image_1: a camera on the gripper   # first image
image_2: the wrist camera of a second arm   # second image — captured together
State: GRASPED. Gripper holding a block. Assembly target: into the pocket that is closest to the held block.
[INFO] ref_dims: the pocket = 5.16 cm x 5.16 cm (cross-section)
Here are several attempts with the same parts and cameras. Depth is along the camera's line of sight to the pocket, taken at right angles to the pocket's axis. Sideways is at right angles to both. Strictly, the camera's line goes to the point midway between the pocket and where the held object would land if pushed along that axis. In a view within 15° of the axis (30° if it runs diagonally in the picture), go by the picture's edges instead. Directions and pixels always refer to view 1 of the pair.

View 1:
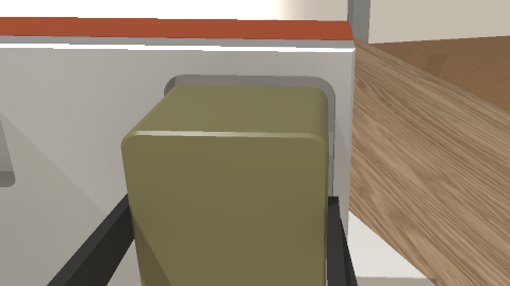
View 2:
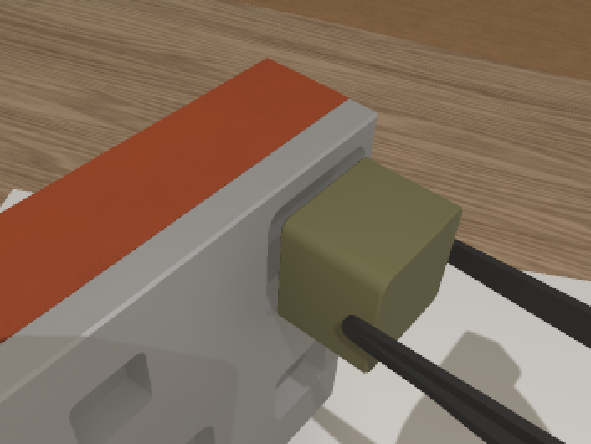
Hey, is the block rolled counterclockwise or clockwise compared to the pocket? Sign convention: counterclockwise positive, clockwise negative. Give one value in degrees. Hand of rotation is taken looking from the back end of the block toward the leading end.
0.0
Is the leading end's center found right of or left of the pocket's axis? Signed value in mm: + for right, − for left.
0.0
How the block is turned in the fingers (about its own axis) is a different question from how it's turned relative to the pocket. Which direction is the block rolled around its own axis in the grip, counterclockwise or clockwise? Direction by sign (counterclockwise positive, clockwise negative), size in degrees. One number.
0.0
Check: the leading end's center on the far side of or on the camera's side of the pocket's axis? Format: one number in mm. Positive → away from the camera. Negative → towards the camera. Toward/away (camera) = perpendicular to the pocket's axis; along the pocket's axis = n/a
0.0
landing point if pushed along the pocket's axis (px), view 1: [251, 155]
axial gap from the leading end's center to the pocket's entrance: 2.6 mm

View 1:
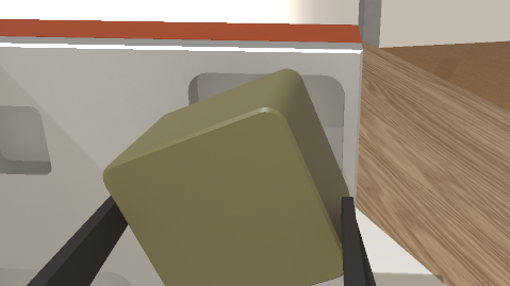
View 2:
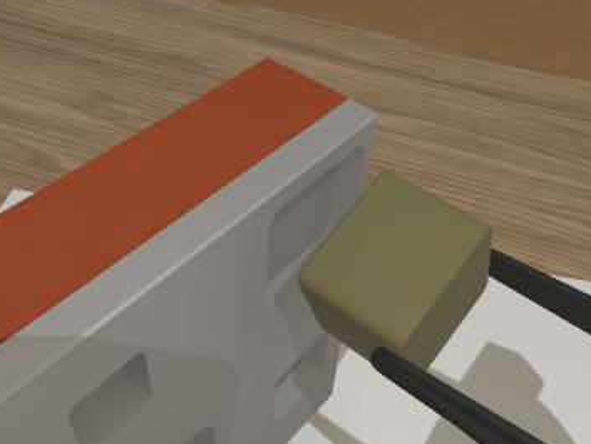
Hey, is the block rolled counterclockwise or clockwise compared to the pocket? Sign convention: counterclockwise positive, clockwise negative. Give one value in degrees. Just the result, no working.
22.6
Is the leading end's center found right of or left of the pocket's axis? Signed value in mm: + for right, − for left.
-2.2
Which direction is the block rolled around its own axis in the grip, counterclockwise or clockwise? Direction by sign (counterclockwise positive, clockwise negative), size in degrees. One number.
22.5
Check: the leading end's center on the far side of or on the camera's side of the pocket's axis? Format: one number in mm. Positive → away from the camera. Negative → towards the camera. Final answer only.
-2.0
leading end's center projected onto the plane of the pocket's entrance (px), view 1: [263, 140]
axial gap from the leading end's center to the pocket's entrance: 16.6 mm

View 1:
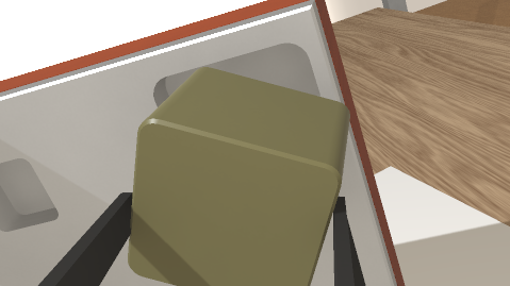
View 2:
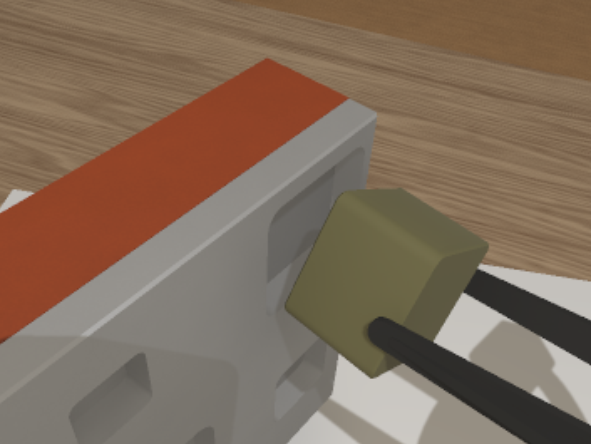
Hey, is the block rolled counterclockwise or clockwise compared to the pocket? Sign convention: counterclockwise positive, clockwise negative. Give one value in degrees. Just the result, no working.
-30.2
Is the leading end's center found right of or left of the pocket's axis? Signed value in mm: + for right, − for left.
4.9
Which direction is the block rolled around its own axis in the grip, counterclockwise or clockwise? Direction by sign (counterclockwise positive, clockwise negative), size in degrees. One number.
-12.9
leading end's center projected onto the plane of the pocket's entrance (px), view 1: [264, 139]
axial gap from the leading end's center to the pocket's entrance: 10.2 mm

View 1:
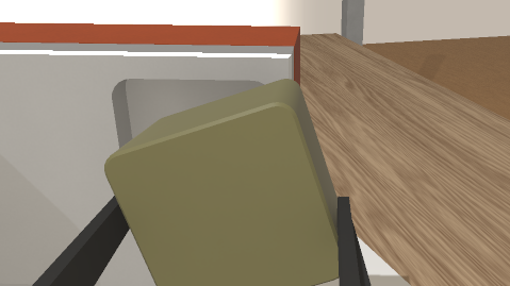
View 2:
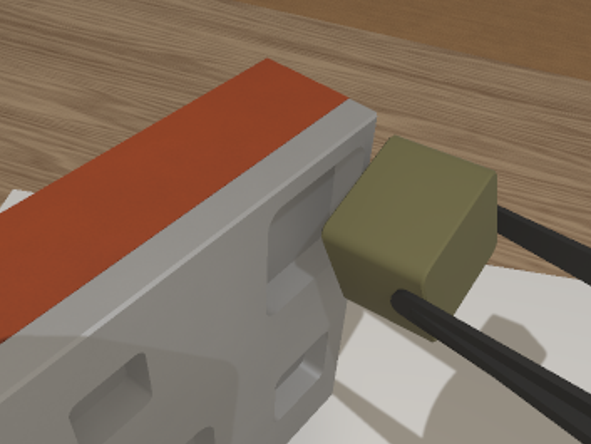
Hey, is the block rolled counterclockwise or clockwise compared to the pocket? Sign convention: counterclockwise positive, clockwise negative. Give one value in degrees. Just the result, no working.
18.5
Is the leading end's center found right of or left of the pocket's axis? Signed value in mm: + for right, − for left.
16.4
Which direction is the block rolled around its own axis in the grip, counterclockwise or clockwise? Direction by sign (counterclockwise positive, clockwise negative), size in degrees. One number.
18.6
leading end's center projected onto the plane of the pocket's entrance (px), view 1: [252, 156]
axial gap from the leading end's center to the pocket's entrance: 9.7 mm
